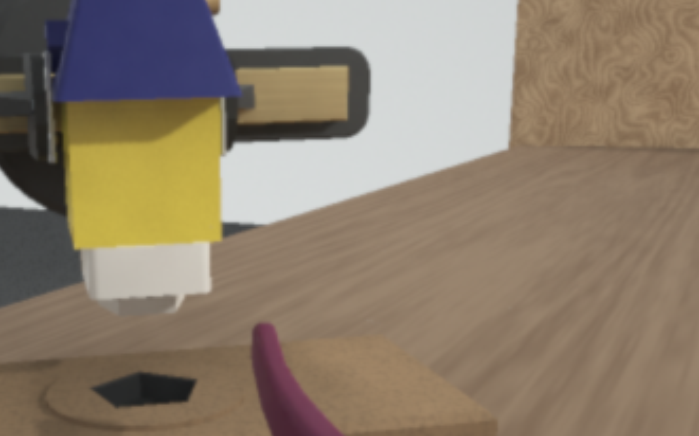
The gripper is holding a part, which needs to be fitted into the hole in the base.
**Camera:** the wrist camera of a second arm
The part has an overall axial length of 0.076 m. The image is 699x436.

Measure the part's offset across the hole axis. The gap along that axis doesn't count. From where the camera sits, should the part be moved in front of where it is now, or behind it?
in front
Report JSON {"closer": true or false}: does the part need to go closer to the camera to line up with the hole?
{"closer": true}
